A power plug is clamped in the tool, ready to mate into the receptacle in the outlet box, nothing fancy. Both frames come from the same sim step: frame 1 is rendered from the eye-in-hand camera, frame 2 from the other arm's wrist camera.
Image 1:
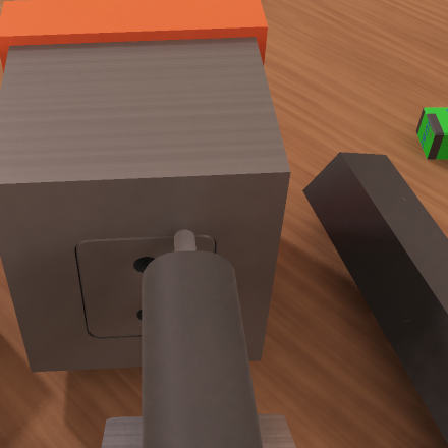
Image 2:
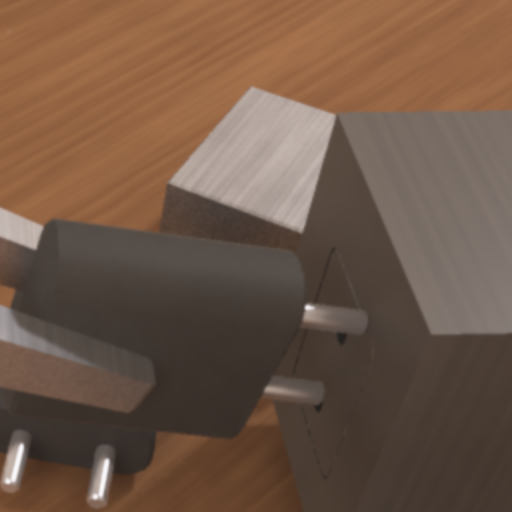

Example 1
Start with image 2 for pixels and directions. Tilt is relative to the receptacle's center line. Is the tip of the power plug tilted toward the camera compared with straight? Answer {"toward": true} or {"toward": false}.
{"toward": false}

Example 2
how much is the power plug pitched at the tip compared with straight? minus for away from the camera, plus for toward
-6°

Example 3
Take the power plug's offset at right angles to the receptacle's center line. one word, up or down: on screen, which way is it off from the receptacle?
up

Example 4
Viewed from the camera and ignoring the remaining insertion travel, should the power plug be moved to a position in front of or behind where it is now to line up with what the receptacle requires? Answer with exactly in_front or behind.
behind

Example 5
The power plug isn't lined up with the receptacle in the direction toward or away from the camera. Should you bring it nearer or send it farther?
Farther

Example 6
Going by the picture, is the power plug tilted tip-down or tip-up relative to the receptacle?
tip-down

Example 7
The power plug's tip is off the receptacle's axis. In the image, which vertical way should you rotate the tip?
Up
